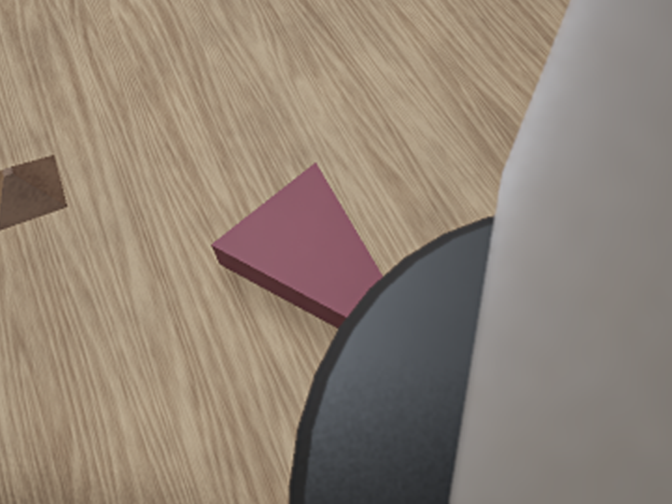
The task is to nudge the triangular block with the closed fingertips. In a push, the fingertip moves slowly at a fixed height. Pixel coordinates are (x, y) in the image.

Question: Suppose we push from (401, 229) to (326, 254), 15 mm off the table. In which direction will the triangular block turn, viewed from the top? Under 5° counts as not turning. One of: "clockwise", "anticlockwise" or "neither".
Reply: neither
